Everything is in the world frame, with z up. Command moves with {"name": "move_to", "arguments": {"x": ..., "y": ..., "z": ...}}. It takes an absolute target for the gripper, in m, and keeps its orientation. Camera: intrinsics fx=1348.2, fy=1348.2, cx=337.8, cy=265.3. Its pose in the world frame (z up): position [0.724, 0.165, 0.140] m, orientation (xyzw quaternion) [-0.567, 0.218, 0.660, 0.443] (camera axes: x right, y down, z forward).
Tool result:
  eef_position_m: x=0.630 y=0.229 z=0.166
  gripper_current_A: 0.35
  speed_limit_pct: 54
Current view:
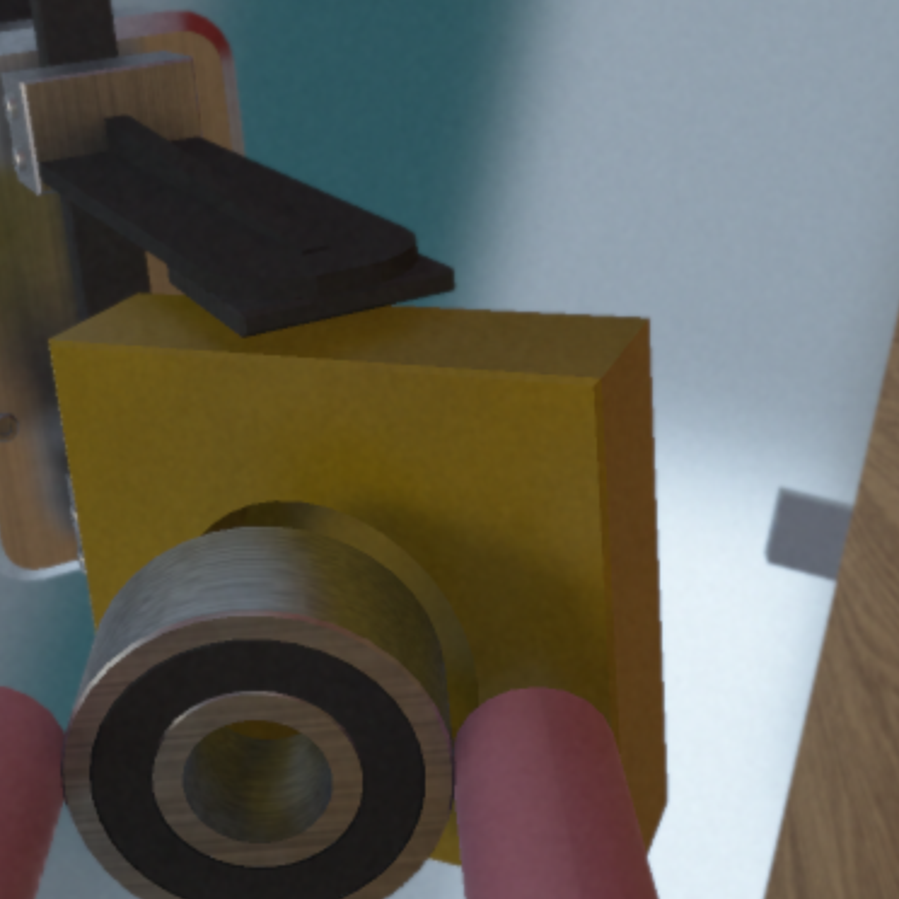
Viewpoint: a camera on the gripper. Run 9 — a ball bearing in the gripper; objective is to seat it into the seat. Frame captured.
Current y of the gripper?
0.229
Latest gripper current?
0.35 A
